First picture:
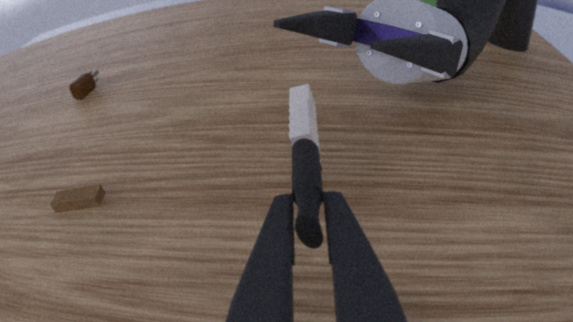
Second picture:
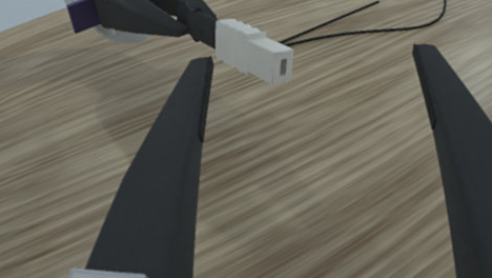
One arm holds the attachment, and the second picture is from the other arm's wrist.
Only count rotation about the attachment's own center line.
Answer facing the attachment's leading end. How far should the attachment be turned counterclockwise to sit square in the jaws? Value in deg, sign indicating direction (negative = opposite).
12
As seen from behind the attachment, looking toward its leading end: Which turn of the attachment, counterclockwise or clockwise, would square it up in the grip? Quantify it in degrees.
clockwise, 12 degrees
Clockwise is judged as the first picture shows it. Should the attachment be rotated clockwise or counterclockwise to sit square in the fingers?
clockwise
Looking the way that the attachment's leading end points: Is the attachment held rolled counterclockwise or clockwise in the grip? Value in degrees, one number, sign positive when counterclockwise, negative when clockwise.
12
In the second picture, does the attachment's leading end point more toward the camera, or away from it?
toward
